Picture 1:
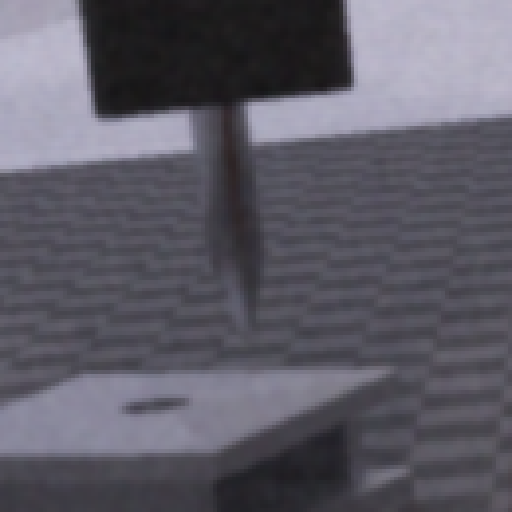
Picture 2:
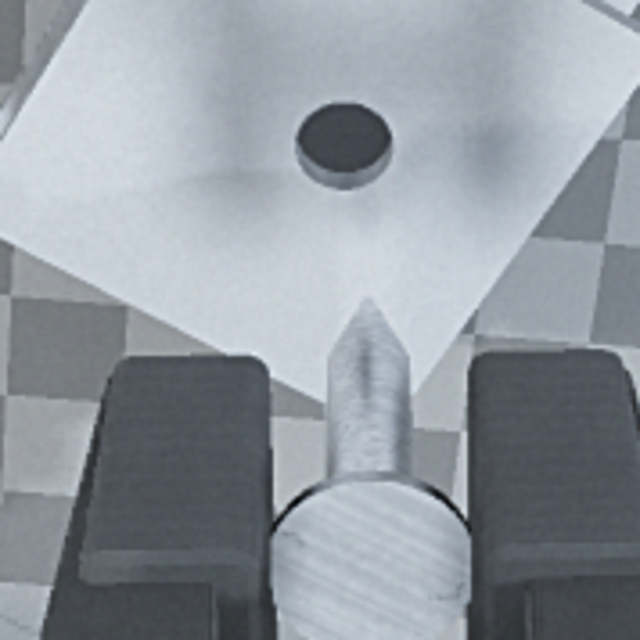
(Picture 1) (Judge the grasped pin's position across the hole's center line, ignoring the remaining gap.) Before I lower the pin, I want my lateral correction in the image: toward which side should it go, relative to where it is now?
The left.

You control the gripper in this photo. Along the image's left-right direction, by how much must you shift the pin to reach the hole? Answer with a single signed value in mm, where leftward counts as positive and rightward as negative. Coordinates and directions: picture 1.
+8.9 mm

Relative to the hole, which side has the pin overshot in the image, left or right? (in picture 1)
Right

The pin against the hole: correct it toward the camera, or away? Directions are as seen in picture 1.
toward the camera

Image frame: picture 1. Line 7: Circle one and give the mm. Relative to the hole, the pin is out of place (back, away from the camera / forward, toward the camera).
Back, away from the camera, 1.3 mm

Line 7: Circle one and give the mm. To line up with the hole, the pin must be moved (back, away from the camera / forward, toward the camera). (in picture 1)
Forward, toward the camera, 1.3 mm
